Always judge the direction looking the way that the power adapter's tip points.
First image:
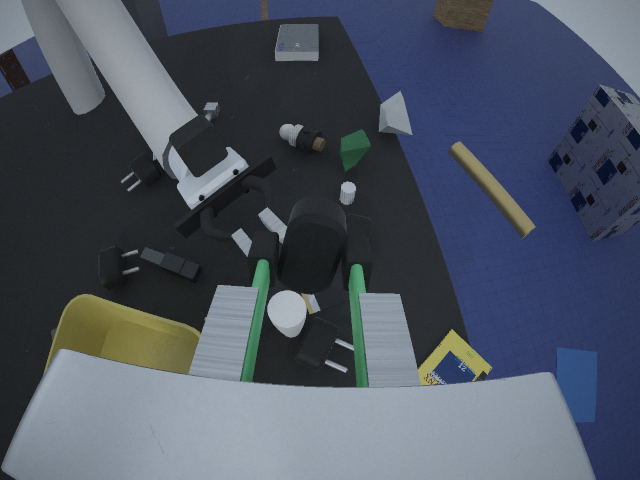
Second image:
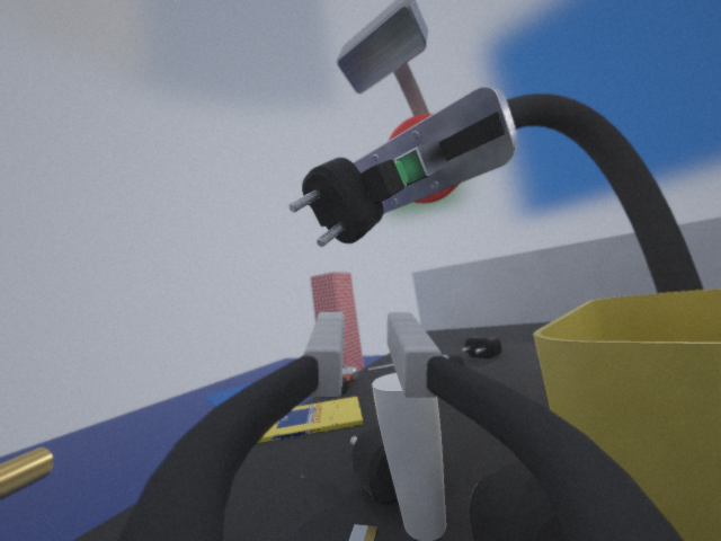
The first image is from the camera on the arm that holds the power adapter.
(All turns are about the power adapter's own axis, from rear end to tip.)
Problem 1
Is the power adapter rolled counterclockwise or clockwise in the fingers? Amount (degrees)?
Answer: 12 degrees clockwise
